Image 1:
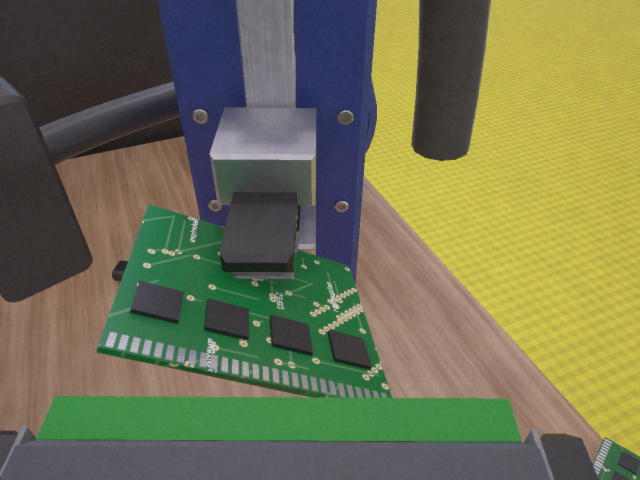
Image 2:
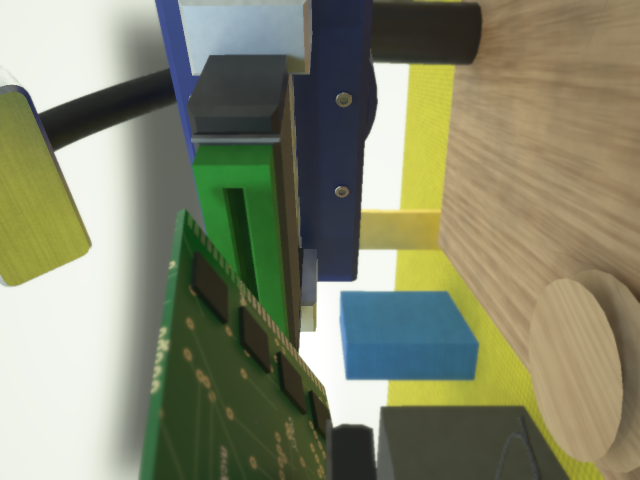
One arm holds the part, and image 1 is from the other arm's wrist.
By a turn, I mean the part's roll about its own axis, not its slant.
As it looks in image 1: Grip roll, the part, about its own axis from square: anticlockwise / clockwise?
Clockwise
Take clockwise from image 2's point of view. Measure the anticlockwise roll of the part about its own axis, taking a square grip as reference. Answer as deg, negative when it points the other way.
25
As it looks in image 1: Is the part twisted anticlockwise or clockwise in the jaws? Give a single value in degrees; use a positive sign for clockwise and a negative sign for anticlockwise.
25
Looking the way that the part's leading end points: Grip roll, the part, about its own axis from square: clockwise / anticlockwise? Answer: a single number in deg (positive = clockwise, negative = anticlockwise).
-25
